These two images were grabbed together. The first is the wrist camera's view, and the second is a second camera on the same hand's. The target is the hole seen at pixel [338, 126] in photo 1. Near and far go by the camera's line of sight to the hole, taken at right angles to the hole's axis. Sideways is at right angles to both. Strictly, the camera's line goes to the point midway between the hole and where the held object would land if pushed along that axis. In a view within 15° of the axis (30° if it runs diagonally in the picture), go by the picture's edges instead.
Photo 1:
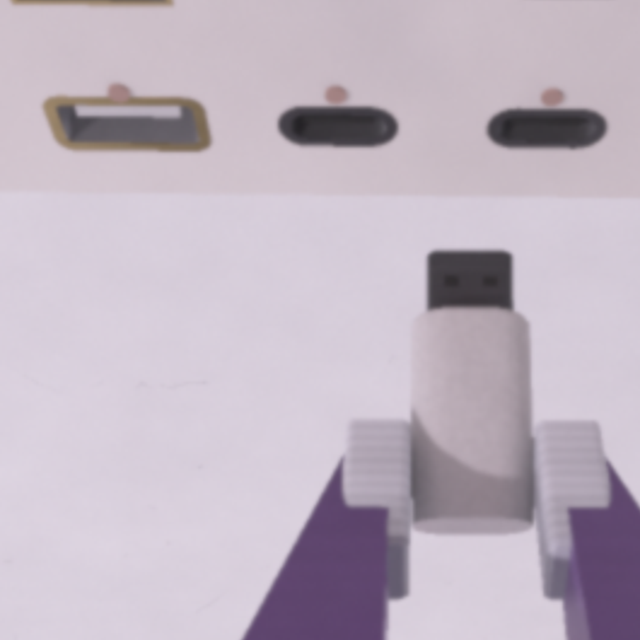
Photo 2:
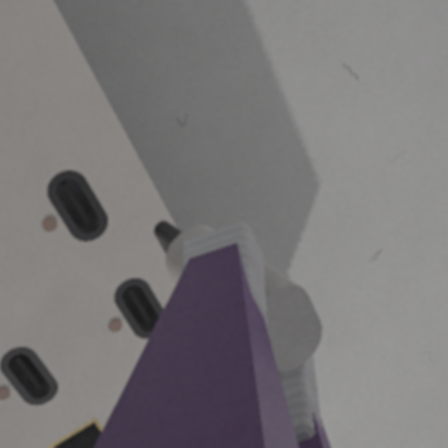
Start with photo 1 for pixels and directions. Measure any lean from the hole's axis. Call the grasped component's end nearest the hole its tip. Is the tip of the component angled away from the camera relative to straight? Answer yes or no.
no
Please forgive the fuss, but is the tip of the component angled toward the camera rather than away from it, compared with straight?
Yes
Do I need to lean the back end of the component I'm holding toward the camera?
Yes.
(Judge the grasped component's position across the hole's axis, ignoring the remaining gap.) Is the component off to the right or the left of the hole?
It's off to the right.
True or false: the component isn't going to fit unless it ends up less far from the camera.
True
